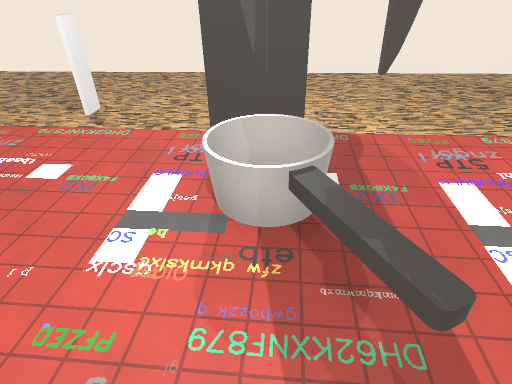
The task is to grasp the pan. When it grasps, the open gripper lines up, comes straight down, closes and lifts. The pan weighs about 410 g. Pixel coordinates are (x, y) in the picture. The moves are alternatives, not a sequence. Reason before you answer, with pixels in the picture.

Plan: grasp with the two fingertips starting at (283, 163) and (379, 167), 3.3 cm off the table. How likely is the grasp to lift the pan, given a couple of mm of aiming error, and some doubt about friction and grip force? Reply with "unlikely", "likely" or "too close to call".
Way in: clear.
The fingers overlap it by 2.6 cm from their tips.
Width at the pads: 0.7 cm
Once gripped, the pads press on it about 5° from head-on.
Weight: about 410 g
Center of mass: (273, 177), 4.8 cm horizontally from the middle of where it's gripped
The pads can hold that.
Answer: likely

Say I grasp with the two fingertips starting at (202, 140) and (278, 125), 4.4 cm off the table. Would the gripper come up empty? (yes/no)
Way in: clear.
The fingers overlap it by 1.5 cm from their tips.
They meet a corner or a slope.
That's too steep for friction to hold.
Answer: yes

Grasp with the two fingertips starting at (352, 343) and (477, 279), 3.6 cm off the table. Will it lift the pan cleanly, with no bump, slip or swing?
Way in: clear.
The fingers overlap it by 2.0 cm from their tips.
Width at the pads: 2.1 cm
Once gripped, the pads press on it head-on.
Weight: about 410 g
Center of mass: (273, 177), 16.2 cm horizontally from the middle of where it's gripped
That's more twist than the pads can resist.
Answer: No

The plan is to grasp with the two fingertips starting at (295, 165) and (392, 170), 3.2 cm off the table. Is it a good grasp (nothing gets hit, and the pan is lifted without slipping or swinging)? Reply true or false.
Way in: clear.
The fingers overlap it by 2.7 cm from their tips.
Width at the pads: 0.7 cm
Once gripped, the pads press on it about 5° from head-on.
Weight: about 410 g
Center of mass: (273, 177), 4.8 cm horizontally from the middle of where it's gripped
The pads can hold that.
Answer: true

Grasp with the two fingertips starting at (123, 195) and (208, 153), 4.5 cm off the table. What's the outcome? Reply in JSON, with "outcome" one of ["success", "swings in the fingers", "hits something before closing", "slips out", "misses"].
Way in: a finger hits the pan at (205, 137).
Answer: {"outcome": "hits something before closing"}
